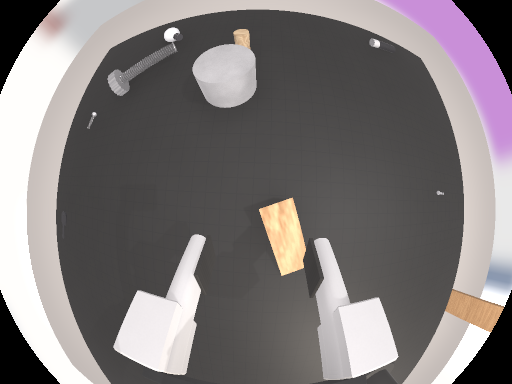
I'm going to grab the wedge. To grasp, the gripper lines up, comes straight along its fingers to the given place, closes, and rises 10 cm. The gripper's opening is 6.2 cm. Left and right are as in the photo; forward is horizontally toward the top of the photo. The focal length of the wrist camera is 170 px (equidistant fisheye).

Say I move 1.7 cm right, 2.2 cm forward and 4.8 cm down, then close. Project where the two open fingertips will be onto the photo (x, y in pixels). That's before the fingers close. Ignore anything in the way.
(245, 212) and (310, 214)

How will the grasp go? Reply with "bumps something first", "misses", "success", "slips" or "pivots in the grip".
success

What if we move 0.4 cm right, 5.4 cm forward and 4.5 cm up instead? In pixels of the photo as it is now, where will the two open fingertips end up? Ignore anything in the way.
(197, 144) and (339, 148)
